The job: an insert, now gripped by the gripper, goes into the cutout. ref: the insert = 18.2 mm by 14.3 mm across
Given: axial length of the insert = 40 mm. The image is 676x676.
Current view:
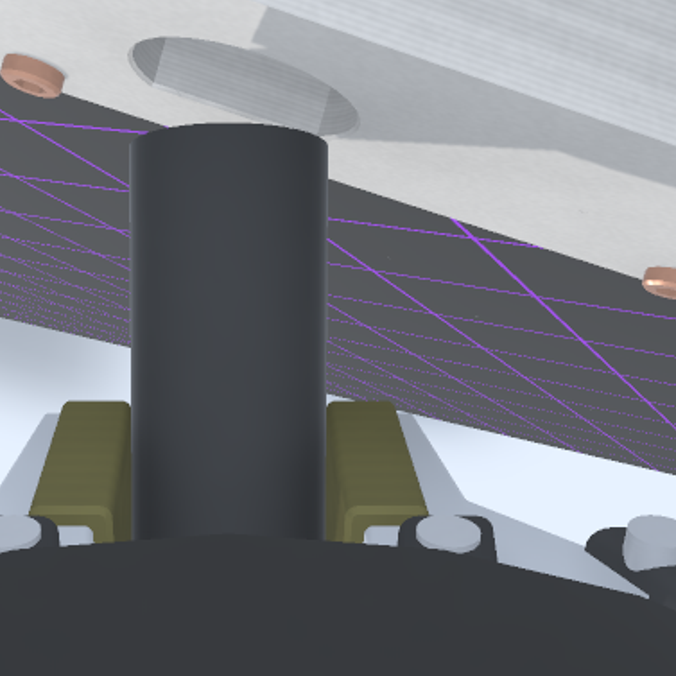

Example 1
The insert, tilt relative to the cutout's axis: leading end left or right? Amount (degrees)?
left, 16°
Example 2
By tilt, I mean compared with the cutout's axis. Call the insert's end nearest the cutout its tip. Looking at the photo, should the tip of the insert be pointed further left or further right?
It should be pointed further right.
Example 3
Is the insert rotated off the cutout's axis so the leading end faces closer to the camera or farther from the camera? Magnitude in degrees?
closer, 1°
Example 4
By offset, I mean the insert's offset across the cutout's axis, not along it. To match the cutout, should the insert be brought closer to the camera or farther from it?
Closer
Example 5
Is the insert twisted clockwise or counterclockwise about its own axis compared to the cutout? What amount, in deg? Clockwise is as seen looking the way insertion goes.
counterclockwise, 7°
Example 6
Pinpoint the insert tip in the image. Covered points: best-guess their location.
[228, 149]
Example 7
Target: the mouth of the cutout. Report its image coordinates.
[244, 93]
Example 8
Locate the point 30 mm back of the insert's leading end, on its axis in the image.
[228, 478]
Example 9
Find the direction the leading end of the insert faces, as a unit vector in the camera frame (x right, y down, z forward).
[0.00, -1.00, -0.09]
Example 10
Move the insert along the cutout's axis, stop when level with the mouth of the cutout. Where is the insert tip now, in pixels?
[242, 101]
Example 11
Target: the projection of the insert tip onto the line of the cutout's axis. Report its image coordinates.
[230, 142]
